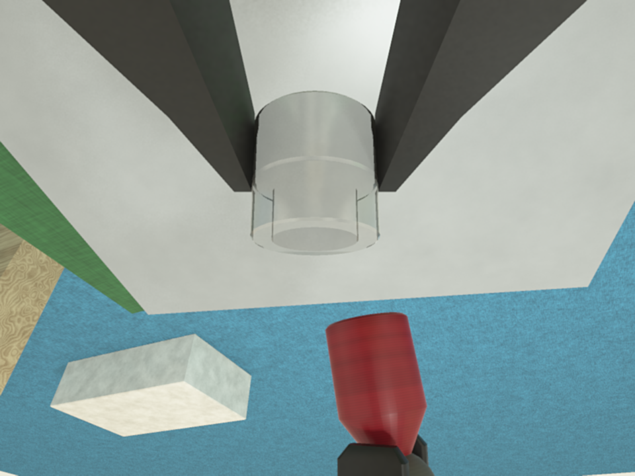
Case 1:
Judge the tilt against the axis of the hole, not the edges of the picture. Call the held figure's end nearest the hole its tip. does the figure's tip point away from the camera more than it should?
yes
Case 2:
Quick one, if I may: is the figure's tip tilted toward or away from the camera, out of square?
Away
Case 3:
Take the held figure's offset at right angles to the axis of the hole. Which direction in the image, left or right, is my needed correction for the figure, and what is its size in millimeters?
Left, 9.1 mm
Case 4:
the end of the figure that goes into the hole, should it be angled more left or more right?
right
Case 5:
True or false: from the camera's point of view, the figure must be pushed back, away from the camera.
False
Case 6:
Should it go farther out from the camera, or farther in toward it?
Farther in toward the camera, 6.4 mm.
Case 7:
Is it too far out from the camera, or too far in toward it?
Too far out from the camera, 6.4 mm.
